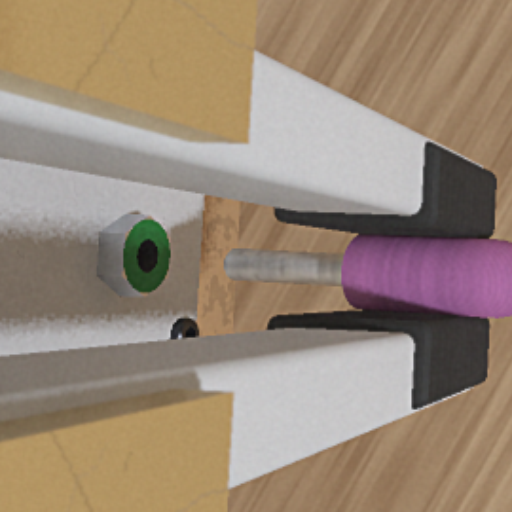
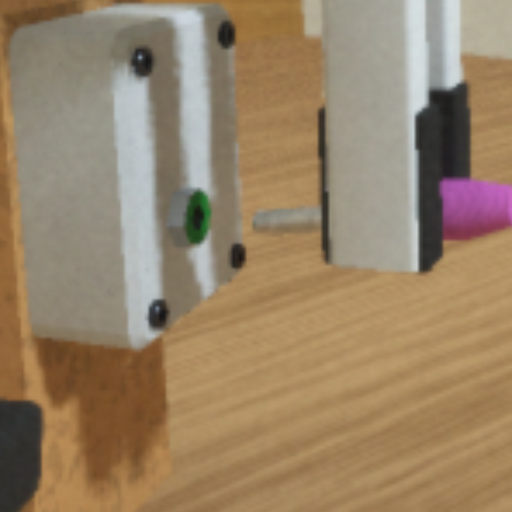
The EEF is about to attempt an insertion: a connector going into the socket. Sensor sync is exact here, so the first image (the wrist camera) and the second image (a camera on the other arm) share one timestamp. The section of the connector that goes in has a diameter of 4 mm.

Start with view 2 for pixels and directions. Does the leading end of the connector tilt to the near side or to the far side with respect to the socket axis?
Far side

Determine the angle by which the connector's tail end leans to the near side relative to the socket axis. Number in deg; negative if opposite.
3.3

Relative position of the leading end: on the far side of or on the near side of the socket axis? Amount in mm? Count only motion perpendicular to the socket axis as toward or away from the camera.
Near side, 0.6 mm

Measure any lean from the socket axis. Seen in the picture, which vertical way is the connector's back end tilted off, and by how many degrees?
Up, 7.6°

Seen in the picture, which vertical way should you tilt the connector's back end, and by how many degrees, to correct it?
Down, 7.6°
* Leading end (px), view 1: [231, 263]
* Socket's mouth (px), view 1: [147, 256]
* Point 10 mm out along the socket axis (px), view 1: [224, 259]
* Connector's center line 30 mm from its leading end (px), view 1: [455, 276]
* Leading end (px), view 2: [256, 223]
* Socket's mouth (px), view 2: [197, 217]
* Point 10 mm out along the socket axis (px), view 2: [252, 222]
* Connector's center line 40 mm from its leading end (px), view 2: [496, 206]
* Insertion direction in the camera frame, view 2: [-0.92, -0.02, 0.39]
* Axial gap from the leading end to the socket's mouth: 11.0 mm
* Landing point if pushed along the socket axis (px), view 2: [196, 218]
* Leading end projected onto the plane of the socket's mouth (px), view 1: [146, 260]
